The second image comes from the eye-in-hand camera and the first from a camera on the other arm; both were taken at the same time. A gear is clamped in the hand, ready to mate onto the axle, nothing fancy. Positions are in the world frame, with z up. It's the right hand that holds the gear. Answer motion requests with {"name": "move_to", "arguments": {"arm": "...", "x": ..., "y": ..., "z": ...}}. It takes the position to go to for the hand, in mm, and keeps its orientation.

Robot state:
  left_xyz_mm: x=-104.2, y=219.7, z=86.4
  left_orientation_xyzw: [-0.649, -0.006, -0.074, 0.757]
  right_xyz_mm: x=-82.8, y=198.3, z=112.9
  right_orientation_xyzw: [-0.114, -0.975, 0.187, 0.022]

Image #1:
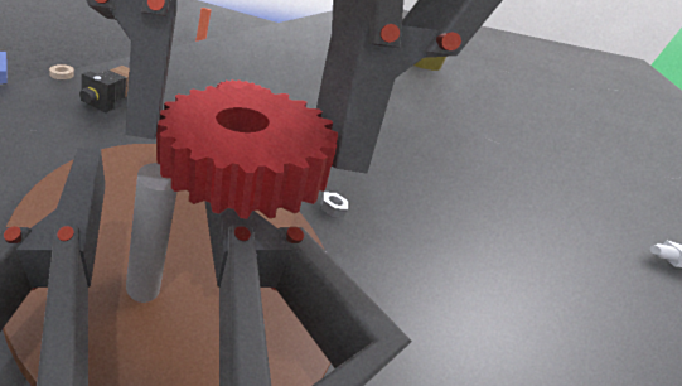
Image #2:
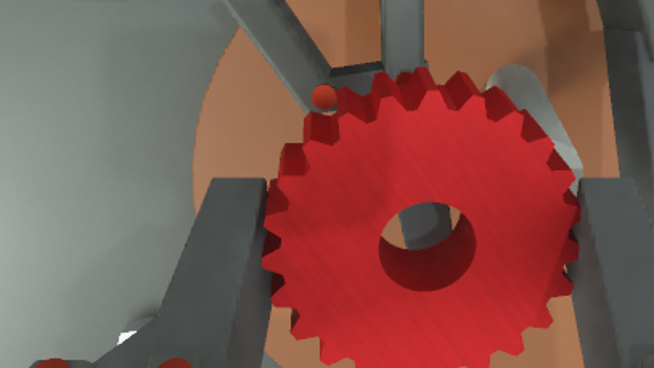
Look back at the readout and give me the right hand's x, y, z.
x=-82.8, y=198.3, z=112.9
